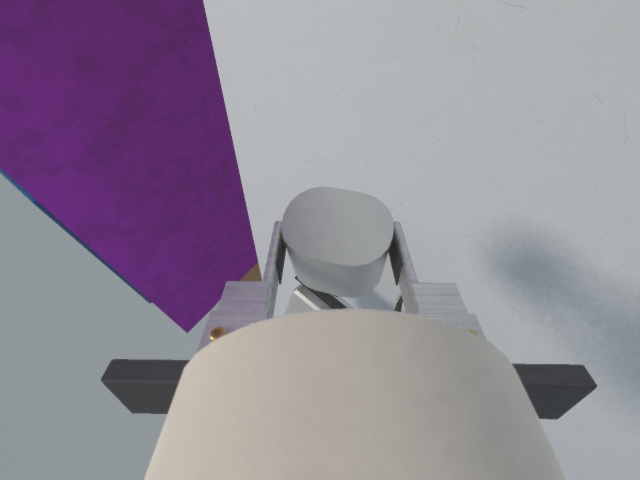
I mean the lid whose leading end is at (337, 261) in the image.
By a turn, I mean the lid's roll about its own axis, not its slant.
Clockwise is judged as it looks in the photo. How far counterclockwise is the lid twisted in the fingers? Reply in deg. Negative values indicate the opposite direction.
-15
